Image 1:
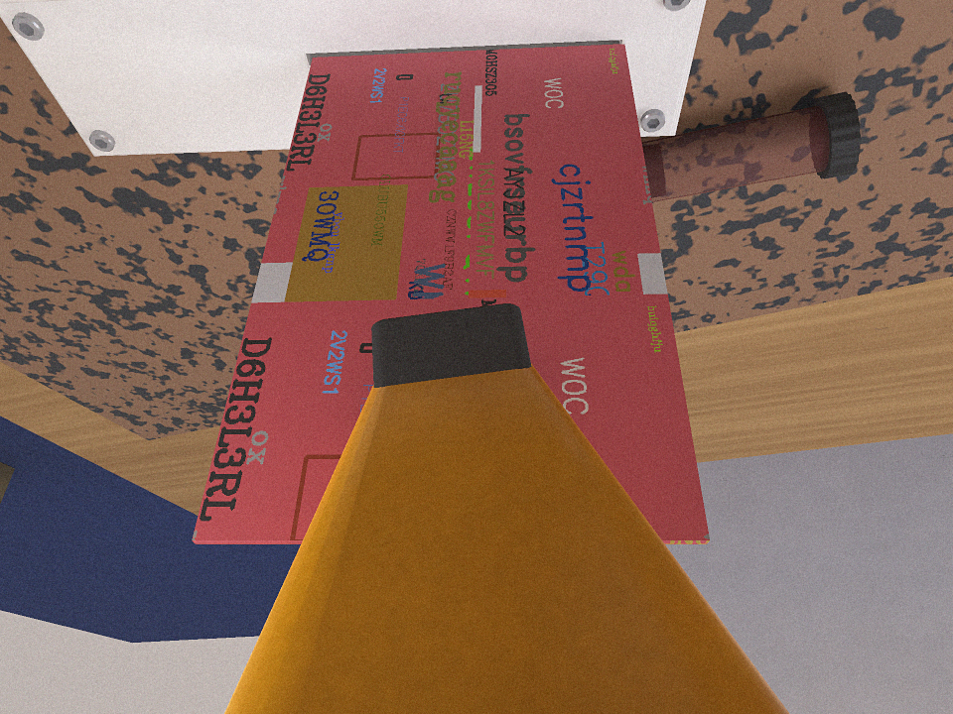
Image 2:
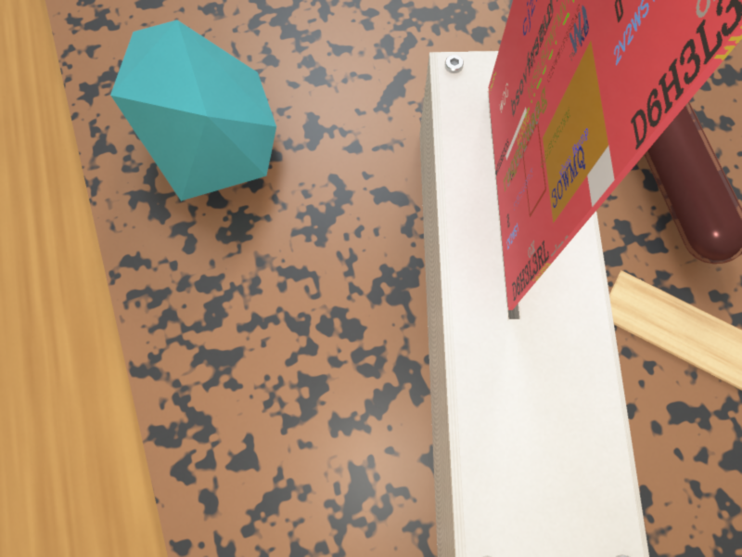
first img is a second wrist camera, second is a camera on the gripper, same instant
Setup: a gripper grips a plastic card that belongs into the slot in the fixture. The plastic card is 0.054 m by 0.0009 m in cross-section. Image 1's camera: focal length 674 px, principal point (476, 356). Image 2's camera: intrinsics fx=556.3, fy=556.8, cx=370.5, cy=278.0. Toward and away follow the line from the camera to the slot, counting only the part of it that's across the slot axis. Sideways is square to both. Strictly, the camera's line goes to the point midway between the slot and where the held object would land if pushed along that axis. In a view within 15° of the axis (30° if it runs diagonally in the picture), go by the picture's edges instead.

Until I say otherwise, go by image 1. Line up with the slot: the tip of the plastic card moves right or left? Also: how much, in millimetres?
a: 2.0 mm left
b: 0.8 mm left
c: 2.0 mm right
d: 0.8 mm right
b

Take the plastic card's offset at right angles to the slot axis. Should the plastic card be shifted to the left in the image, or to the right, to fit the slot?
It should be shifted to the left.

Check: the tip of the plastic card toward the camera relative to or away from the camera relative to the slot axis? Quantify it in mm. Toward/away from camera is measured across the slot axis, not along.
Toward, 1.1 mm

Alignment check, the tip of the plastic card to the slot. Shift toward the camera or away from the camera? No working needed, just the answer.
Away

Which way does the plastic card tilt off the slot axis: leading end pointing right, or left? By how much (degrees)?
0 degrees
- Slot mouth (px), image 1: (462, 53)
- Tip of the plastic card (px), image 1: (466, 52)
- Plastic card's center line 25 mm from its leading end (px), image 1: (462, 149)
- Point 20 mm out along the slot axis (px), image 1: (458, 128)
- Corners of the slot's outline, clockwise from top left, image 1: (305, 54), (622, 40), (620, 53), (309, 66)
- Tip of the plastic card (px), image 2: (499, 191)
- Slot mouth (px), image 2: (503, 197)
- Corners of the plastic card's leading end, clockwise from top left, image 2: (488, 92), (492, 92), (511, 303), (507, 303)
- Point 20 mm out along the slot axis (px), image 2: (525, 147)
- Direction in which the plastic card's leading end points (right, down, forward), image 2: [0.01, 0.32, 0.95]
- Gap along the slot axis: 1.2 mm
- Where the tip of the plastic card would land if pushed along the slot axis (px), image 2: (498, 193)
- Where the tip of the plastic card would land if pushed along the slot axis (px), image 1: (466, 48)

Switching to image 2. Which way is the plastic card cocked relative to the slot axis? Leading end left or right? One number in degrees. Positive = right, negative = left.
0
